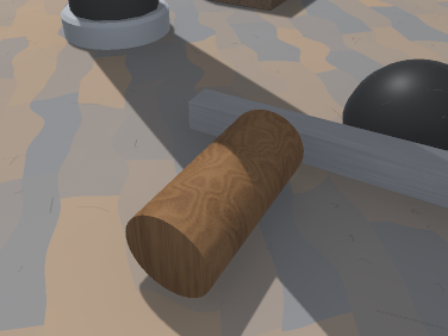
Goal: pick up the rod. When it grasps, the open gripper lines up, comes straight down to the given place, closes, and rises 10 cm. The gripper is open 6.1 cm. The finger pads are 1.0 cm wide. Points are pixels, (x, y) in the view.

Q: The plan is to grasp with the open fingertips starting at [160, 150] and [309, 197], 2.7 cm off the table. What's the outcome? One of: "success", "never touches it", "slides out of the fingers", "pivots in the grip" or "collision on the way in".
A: slides out of the fingers
